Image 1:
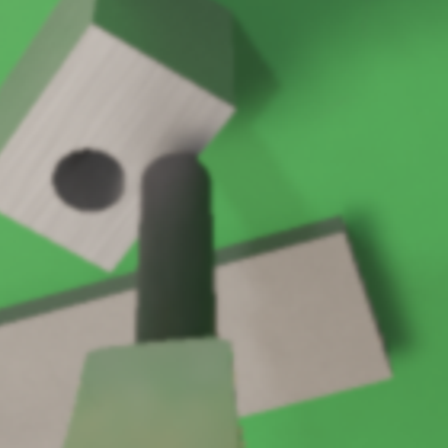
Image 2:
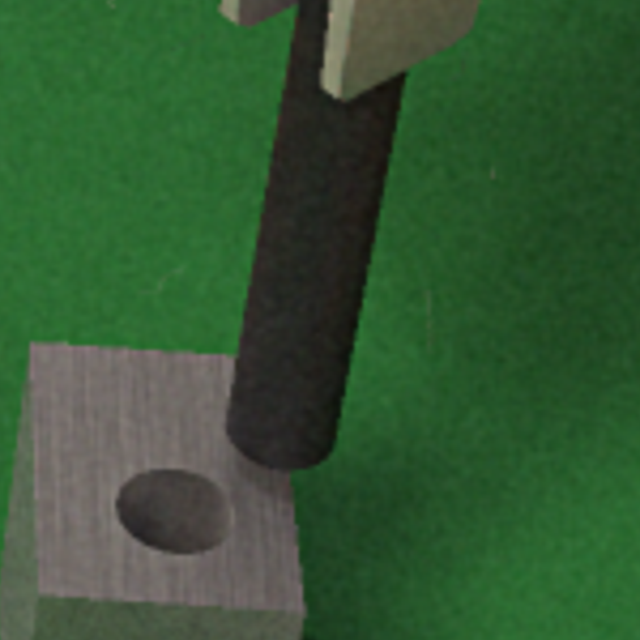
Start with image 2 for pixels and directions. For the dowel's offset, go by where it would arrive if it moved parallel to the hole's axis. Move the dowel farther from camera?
No
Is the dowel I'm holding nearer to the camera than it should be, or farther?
It's farther than it should be.
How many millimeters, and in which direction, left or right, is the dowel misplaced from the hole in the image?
8.2 mm, right
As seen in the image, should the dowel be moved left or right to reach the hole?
Left
